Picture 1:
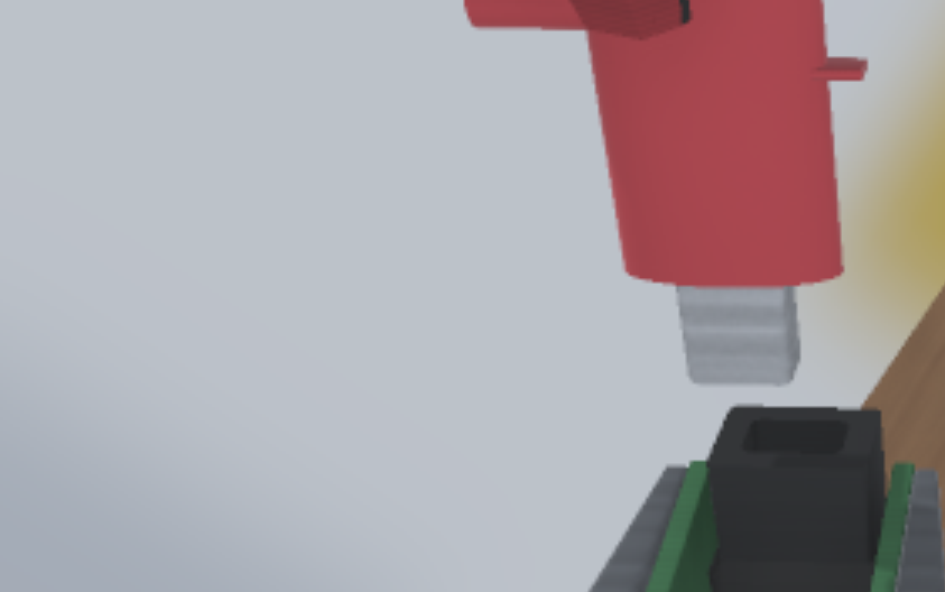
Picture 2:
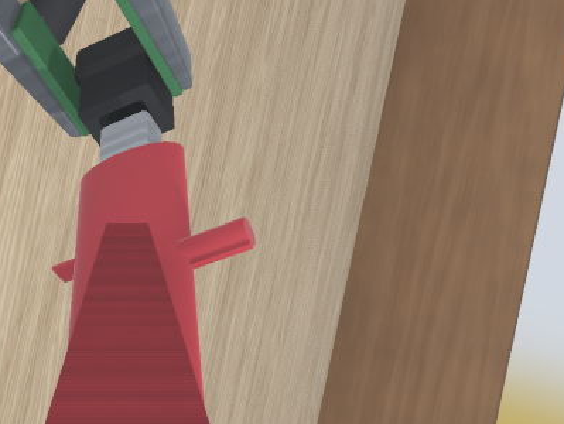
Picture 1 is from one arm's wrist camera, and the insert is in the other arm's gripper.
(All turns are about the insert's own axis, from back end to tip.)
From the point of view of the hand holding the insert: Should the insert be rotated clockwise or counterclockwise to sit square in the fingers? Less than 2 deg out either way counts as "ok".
Clockwise
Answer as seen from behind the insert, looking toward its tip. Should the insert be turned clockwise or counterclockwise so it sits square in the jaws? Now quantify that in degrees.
Clockwise, 29 deg
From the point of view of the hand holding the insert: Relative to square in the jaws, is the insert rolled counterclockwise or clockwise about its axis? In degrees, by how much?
Counterclockwise, 29 deg
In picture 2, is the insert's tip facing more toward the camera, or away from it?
Away
